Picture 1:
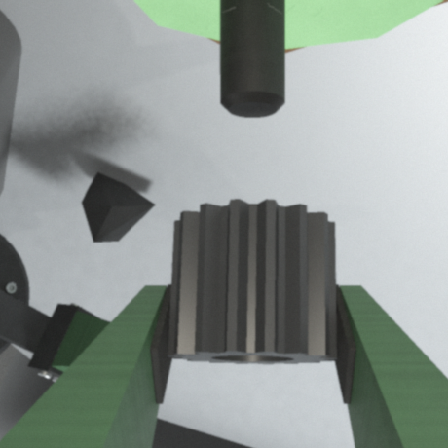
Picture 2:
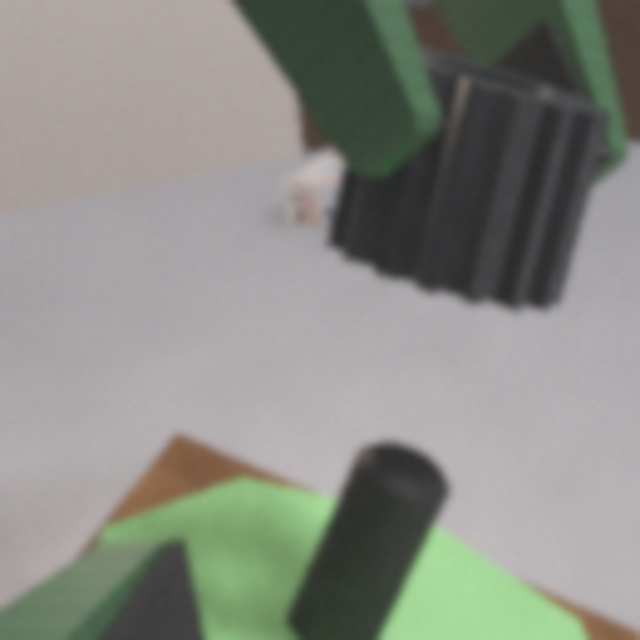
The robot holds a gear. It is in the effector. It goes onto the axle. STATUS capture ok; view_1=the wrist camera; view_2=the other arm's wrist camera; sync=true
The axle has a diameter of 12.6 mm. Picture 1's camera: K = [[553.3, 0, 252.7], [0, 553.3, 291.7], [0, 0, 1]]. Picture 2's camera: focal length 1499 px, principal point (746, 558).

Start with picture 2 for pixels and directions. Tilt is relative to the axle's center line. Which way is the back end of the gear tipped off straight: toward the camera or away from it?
The back end is tipped away from the camera.
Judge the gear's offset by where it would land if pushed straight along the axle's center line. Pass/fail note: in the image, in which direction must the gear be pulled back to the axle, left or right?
Right
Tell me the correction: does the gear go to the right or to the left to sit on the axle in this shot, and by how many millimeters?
To the right, 5 millimeters
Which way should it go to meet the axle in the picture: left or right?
Right
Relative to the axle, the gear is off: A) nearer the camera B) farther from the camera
B
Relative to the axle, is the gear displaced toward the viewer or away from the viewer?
Away from the viewer
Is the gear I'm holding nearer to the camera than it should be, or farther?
It's farther than it should be.
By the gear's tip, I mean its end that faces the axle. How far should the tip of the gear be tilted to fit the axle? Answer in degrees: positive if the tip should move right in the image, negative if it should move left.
-10°
